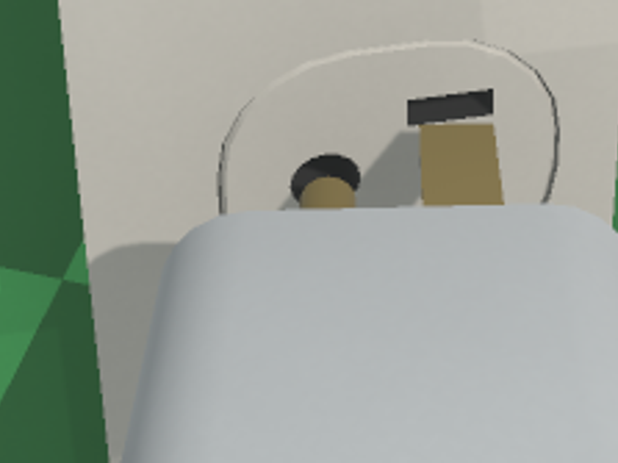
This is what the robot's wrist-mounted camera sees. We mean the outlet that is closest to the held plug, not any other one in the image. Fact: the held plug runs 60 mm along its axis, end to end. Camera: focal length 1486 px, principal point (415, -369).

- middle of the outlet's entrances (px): (392, 172)
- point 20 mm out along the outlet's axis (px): (440, 363)
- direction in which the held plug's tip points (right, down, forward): [-0.02, -0.25, 0.97]
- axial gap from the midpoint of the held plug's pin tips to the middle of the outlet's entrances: 2.8 mm
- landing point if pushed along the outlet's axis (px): (391, 172)
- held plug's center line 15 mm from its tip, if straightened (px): (433, 339)

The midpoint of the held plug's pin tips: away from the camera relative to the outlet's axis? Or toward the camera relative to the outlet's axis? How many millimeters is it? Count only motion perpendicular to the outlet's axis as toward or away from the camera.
0.0 mm

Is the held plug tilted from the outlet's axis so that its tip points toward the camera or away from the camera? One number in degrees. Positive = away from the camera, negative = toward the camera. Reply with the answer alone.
+11

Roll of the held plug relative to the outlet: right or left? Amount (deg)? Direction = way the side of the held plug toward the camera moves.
0°

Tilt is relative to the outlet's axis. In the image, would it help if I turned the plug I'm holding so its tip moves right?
No
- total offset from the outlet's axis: 0.1 mm
